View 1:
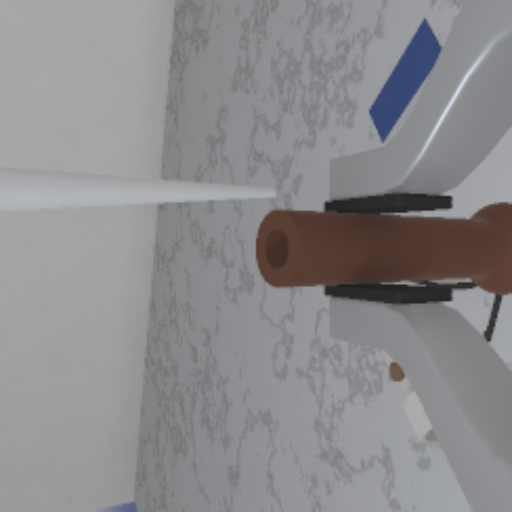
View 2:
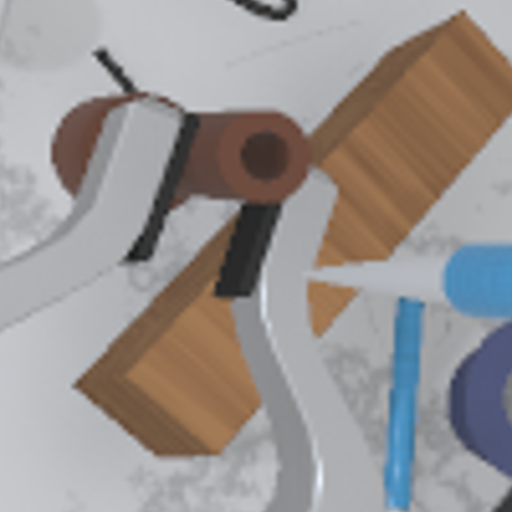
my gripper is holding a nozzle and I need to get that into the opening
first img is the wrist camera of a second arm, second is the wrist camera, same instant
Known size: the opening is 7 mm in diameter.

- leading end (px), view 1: (273, 192)
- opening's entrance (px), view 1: (276, 248)
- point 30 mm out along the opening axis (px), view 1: (97, 248)
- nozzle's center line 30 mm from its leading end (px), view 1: (44, 189)
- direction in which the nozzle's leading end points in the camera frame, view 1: [0.80, -0.04, 0.60]
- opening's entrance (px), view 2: (265, 156)
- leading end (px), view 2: (307, 274)
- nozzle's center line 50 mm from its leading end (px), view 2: (459, 279)
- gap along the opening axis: 10.2 mm
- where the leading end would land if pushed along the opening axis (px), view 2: (281, 269)
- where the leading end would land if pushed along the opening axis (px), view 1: (329, 196)

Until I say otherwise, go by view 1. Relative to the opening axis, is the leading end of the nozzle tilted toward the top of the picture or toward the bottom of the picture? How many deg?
up, 3 deg

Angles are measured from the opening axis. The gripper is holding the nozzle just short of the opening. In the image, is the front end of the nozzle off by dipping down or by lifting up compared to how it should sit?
up

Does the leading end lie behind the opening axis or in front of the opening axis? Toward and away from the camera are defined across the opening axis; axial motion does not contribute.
in front

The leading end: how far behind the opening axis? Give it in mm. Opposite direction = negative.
-13.6

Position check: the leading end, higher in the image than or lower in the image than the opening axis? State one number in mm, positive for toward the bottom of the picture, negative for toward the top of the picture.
-8.6

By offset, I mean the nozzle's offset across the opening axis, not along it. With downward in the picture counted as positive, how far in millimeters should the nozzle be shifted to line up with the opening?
+8.6 mm

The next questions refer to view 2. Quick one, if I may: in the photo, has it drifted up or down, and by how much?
Down, 15.7 mm

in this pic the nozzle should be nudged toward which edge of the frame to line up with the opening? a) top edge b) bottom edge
a
